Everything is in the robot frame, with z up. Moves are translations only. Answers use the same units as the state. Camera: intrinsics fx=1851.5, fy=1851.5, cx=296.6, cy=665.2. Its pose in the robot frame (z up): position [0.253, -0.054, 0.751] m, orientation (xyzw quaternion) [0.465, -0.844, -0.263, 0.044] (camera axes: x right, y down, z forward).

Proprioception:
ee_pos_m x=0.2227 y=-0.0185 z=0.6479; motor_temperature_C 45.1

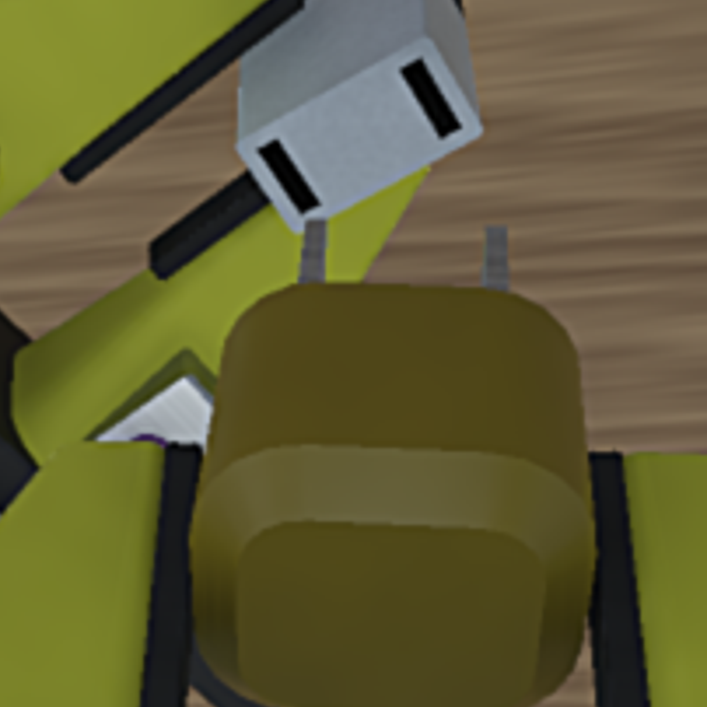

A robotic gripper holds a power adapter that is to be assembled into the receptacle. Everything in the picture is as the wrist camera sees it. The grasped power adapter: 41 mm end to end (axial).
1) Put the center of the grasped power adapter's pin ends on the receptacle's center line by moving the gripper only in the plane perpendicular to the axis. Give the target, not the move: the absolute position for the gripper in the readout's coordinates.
x=0.2252 y=-0.0169 z=0.6487
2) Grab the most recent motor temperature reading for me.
45.1 C
